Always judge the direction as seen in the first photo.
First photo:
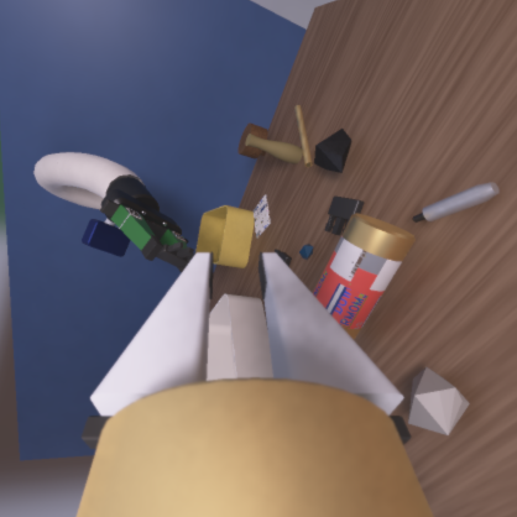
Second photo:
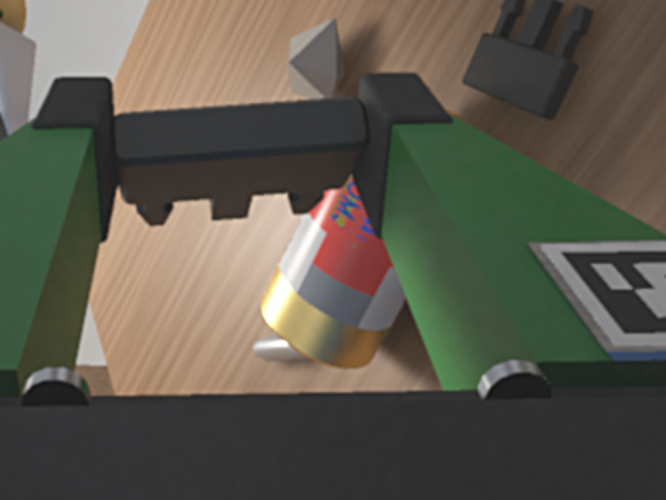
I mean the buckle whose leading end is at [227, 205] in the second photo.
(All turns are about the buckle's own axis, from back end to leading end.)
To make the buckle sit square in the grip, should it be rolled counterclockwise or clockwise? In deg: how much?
4° counterclockwise

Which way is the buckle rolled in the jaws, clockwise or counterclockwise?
clockwise
